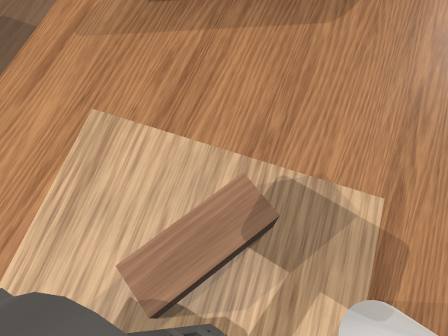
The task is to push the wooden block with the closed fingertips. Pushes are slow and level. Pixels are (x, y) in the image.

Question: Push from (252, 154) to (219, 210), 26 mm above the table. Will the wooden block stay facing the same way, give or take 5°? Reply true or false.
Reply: true
